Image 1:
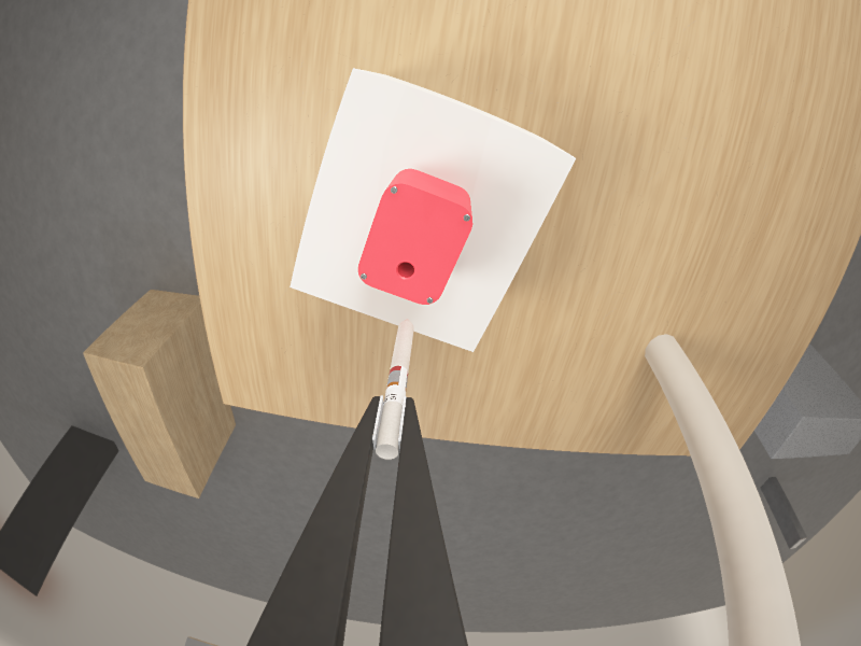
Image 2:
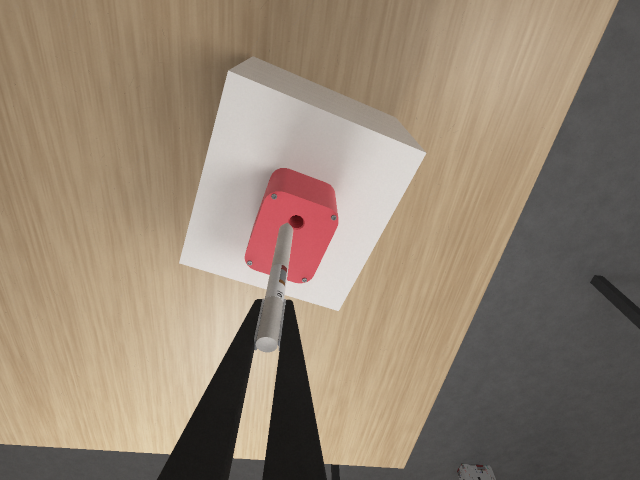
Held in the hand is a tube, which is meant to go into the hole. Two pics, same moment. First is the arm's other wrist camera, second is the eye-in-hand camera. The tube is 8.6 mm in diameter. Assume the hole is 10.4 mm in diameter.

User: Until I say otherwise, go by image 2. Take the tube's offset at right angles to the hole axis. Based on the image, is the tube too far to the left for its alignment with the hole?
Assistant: Yes

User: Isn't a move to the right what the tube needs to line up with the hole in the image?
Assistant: Yes

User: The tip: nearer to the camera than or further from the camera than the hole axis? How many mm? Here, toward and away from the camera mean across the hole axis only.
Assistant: nearer, 15 mm

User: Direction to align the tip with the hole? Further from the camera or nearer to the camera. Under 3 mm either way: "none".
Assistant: further
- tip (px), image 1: x=407, y=320
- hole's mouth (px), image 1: x=405, y=270
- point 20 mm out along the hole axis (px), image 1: x=401, y=285
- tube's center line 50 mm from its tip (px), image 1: x=398, y=375
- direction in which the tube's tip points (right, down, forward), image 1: [0.01, -0.53, 0.85]
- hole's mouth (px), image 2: x=296, y=222
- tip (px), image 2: x=287, y=224
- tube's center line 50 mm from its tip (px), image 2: x=278, y=273
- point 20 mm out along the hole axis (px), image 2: x=295, y=236
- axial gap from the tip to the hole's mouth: 32 mm
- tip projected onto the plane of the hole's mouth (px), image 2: x=290, y=202
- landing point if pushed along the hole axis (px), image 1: x=413, y=293

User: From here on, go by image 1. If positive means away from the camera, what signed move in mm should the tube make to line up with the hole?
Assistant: -14 mm
